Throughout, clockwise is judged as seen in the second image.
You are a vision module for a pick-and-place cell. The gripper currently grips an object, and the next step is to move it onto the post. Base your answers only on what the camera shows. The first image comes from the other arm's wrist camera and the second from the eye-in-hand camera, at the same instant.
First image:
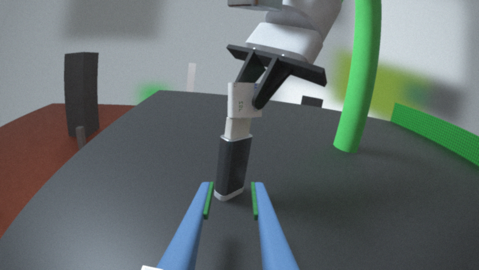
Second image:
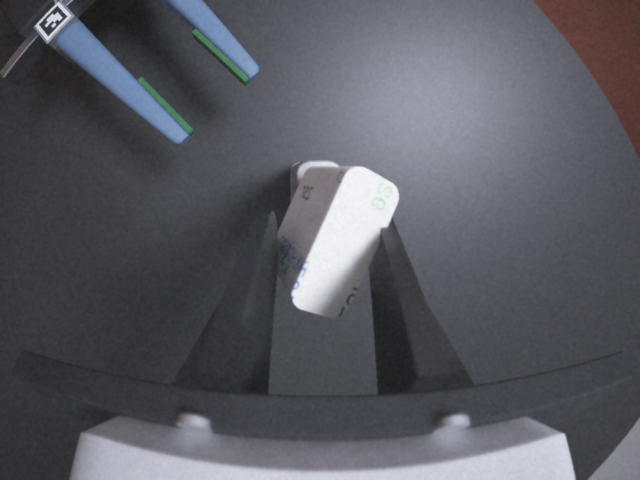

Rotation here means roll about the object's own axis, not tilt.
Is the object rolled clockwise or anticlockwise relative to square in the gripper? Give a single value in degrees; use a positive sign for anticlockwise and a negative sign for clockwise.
-26

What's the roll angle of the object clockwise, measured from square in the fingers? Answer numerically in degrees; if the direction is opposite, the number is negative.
26
